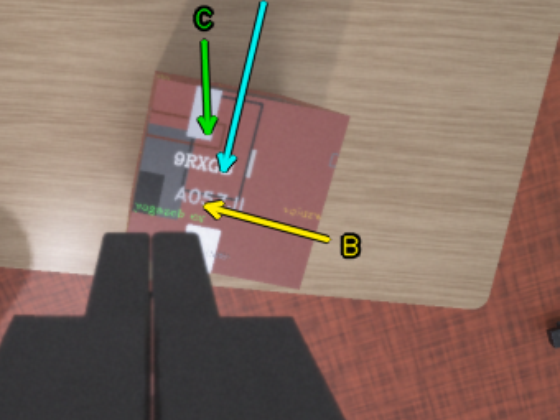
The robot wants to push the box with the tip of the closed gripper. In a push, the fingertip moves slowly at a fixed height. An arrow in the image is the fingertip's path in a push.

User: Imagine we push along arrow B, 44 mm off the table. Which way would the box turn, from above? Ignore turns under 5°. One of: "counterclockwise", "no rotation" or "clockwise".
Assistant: clockwise
